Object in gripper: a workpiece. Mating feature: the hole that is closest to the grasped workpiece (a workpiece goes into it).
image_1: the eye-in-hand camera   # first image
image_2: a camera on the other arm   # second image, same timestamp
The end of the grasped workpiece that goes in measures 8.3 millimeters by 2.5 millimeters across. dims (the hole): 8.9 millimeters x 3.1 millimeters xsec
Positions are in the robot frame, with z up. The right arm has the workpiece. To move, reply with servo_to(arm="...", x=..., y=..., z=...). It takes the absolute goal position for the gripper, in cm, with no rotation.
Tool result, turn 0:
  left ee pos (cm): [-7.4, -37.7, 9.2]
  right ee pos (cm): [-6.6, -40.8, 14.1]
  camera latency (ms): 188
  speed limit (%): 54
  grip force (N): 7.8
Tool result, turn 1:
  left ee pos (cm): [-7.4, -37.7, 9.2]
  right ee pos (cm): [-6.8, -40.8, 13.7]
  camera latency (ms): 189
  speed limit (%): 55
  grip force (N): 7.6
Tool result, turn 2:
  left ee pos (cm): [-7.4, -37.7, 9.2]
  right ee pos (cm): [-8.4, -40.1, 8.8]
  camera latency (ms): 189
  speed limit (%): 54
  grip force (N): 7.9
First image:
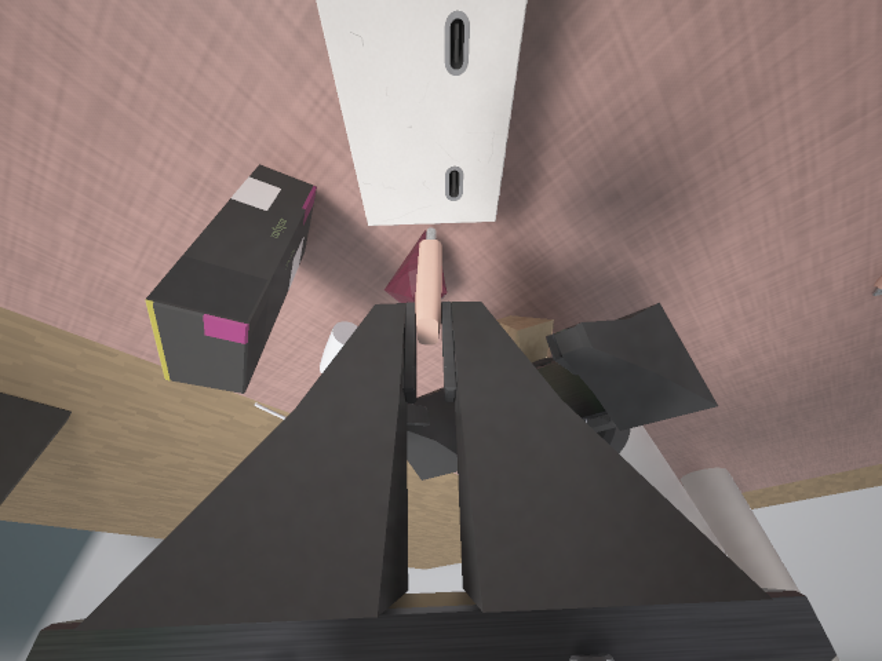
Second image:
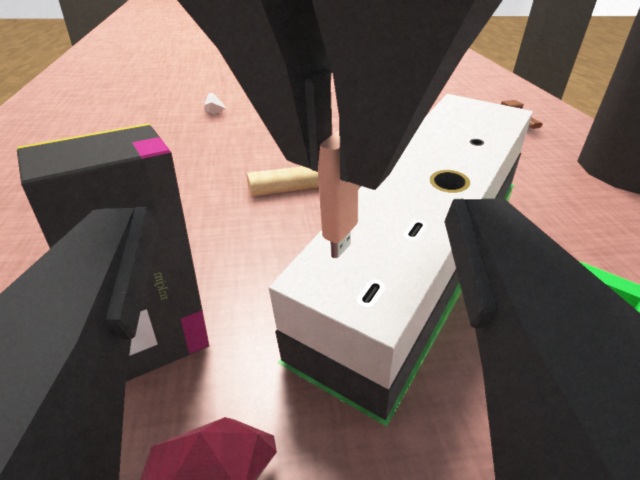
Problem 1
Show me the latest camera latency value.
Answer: 189 ms
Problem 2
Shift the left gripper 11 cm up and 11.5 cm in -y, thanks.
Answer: servo_to(arm="left", x=-7.4, y=-49.2, z=20.2)
